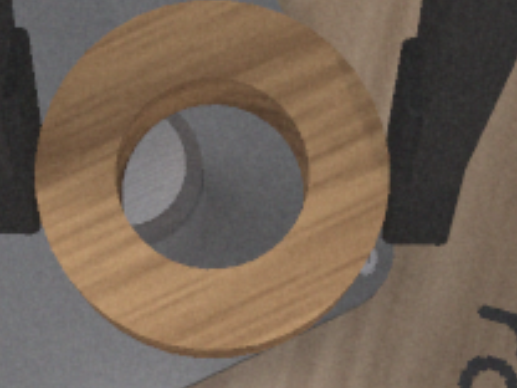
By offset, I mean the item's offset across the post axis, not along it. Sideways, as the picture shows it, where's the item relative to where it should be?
Too far right

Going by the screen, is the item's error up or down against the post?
The error is down on the screen.

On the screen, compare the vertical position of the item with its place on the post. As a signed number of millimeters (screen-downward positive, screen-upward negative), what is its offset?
+4 mm
